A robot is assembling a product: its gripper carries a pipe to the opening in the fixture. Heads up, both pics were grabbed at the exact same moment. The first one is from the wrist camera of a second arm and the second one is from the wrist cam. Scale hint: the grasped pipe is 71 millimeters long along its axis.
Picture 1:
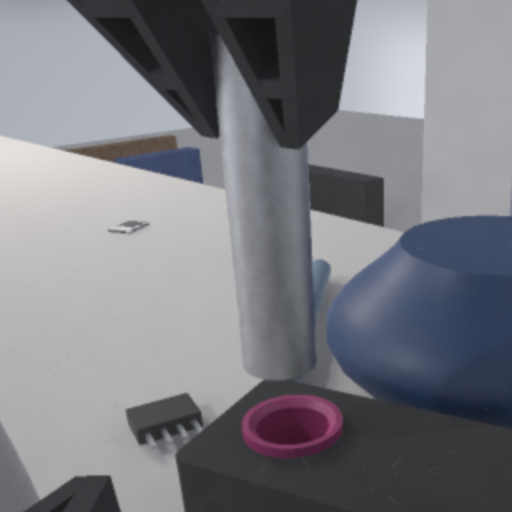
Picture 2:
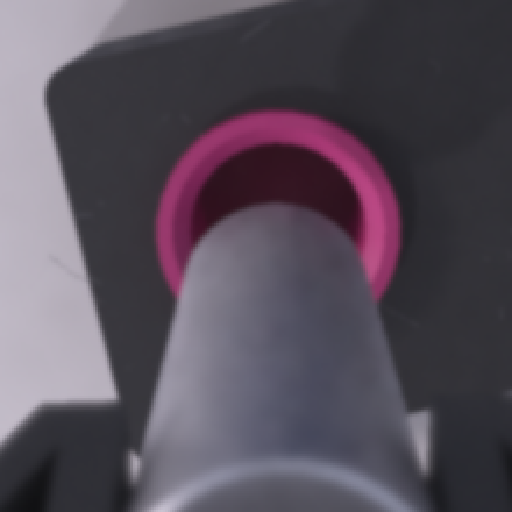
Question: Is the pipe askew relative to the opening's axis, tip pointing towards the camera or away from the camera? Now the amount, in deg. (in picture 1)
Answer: 0°
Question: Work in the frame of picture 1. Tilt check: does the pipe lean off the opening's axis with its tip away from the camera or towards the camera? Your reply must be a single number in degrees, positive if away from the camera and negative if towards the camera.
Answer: 0
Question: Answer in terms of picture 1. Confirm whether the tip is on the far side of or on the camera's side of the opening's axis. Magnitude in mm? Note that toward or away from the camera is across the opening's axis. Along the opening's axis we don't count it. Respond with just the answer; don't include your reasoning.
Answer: Camera's side, 1.7 mm
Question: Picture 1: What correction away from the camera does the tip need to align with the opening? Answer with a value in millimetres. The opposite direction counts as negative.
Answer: 1.7
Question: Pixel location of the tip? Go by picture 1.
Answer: (280, 362)
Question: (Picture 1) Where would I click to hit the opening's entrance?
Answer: (292, 419)
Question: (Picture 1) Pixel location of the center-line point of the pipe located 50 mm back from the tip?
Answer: (264, 142)
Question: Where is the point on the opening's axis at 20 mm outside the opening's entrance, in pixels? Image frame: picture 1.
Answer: (287, 348)
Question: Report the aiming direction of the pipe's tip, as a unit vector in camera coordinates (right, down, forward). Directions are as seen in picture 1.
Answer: [0.00, 0.89, 0.45]
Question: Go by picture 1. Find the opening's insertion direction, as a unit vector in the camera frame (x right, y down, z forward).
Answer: [0.01, 0.89, 0.45]
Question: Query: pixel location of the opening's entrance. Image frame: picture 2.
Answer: (278, 233)
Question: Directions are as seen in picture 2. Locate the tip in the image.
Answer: (276, 296)
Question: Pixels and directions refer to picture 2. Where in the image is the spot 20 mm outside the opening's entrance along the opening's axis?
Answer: (278, 275)
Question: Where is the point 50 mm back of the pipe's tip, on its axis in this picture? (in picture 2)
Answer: (279, 486)
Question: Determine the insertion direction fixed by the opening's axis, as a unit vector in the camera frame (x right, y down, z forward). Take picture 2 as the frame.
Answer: [0.00, -0.12, 0.99]
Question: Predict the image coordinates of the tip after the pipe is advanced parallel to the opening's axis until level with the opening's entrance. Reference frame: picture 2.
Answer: (276, 257)
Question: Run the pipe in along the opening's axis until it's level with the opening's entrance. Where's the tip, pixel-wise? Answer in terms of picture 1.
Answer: (284, 424)
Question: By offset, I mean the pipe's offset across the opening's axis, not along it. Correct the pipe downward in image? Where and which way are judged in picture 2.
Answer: No
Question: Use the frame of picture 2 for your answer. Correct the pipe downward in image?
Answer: No
